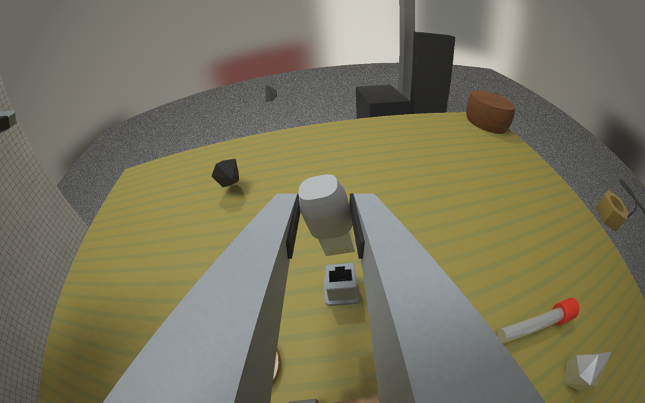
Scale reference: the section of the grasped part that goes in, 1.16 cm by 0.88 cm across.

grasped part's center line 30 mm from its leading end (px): (320, 193)
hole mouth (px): (340, 275)

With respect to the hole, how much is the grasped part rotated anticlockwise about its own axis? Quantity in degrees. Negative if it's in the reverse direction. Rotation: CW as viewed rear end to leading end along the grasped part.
-2

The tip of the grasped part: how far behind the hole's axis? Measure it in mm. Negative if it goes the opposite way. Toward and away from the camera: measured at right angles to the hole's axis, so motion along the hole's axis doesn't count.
-4.5
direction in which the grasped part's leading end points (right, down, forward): [0.26, 0.70, 0.67]
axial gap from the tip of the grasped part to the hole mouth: 32.7 mm
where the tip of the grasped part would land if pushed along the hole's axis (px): (342, 283)

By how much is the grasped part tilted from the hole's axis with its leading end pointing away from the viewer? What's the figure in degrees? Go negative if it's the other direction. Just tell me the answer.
-1

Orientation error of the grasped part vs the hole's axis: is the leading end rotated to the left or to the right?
right
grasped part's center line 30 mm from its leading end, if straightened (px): (336, 192)
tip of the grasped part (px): (340, 247)
